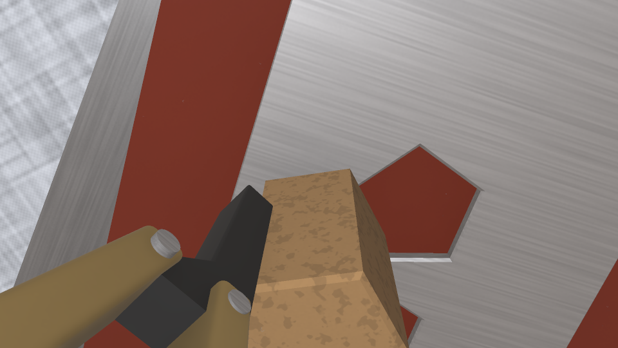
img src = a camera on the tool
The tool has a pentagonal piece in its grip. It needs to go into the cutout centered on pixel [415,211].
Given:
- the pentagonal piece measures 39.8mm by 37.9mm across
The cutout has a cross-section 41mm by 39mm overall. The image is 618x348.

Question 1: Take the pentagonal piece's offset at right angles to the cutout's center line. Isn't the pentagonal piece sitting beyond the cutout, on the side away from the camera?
No
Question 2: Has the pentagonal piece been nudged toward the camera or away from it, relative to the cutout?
Toward it
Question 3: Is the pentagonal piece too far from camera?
No
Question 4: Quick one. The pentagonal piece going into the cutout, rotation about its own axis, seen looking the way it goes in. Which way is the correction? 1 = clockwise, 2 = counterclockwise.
2
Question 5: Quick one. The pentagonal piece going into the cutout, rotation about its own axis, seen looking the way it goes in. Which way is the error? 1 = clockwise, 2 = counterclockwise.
1
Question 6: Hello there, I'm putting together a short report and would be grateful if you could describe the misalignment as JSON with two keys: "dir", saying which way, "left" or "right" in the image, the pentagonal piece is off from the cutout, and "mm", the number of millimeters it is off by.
{"dir": "left", "mm": 30.9}
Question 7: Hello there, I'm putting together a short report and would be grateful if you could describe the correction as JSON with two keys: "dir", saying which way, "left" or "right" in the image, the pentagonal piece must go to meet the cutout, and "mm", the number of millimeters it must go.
{"dir": "right", "mm": 30.9}
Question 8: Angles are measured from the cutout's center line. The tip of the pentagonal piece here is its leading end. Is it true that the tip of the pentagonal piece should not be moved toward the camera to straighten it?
Yes
